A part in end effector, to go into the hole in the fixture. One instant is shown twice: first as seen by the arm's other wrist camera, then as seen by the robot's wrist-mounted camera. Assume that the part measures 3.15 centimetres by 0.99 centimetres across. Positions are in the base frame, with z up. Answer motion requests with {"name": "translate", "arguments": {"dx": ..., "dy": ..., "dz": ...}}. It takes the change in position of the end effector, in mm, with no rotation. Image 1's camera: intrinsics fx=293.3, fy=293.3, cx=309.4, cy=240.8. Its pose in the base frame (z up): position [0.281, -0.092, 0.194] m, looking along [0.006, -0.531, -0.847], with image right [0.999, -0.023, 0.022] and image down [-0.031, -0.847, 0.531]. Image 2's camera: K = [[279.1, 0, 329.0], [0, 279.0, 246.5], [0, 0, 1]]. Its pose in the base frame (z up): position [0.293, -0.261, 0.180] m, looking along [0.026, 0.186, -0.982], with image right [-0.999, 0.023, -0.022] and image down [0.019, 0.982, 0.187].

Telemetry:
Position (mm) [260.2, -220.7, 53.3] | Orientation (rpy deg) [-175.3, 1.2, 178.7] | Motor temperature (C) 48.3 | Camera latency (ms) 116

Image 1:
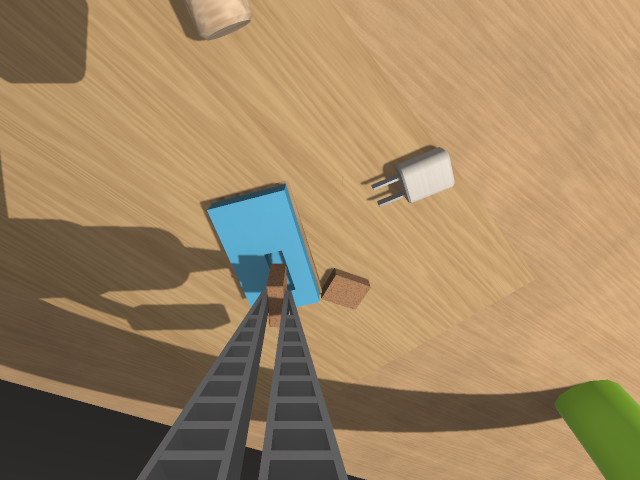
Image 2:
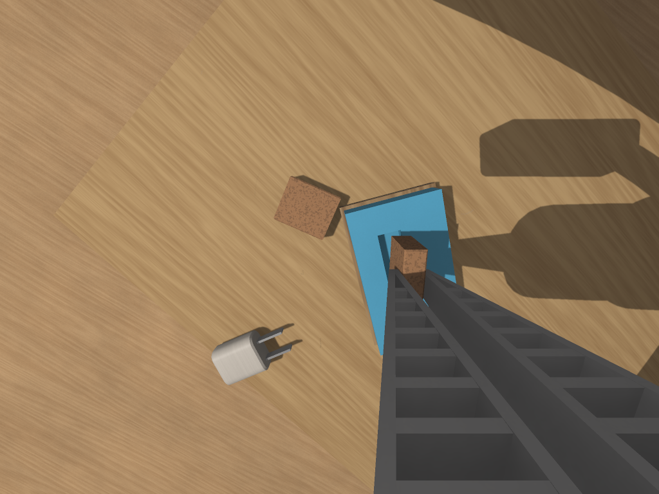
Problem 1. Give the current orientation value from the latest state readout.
[-175.3, 1.2, 178.7]
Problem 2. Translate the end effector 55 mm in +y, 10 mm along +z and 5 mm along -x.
{"name": "translate", "arguments": {"dx": -5.0, "dy": 55.0, "dz": 10.0}}
